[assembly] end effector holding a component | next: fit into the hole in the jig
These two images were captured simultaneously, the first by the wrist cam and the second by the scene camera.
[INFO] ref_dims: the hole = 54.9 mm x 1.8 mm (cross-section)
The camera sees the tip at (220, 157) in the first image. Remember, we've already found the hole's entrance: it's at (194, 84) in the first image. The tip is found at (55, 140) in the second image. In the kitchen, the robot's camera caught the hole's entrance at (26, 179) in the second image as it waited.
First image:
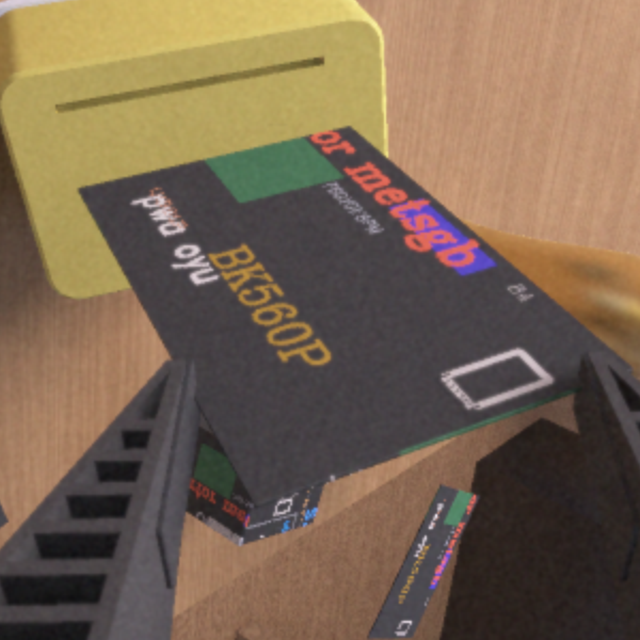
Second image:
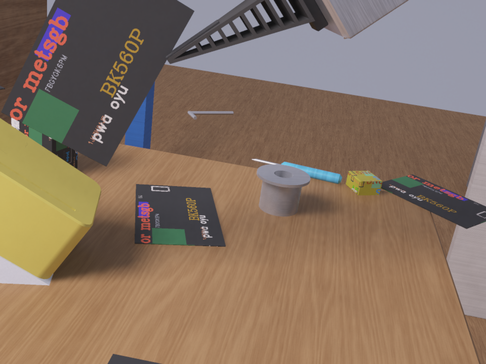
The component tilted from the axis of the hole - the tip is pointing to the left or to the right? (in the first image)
Left
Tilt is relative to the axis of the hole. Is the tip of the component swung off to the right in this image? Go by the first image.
No.
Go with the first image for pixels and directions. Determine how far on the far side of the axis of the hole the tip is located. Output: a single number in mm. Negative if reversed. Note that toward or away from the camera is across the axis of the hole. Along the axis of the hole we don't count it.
5.2
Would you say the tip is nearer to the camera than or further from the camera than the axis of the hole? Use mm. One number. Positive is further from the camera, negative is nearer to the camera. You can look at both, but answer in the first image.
5.2
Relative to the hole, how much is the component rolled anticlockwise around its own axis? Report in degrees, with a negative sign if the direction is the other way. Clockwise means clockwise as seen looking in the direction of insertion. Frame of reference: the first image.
-3
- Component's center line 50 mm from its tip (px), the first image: (334, 289)
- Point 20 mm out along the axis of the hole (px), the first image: (213, 124)
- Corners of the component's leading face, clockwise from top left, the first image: (84, 185), (343, 126), (343, 131), (85, 190)
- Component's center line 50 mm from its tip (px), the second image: (102, 49)
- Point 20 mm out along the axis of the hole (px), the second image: (49, 148)
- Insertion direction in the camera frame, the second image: [-0.64, 0.73, 0.24]
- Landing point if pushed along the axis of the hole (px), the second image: (28, 174)
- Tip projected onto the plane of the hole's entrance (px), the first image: (198, 108)
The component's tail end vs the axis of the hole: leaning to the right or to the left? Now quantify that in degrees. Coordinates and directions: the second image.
Left, 8 deg
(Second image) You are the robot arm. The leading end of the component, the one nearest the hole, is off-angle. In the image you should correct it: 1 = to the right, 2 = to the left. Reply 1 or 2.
2
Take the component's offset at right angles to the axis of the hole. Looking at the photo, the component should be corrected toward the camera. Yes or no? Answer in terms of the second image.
Yes
